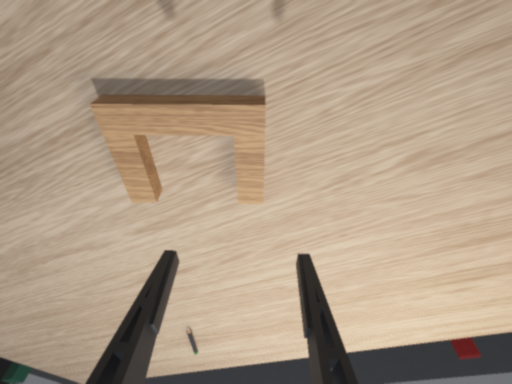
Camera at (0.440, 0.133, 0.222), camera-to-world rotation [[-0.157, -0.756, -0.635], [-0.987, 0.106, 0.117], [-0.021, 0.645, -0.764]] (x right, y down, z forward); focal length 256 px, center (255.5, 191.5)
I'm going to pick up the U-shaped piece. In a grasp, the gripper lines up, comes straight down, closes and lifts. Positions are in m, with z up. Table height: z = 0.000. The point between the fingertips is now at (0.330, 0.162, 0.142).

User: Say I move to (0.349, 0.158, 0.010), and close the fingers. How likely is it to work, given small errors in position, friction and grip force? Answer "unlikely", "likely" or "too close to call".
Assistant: unlikely
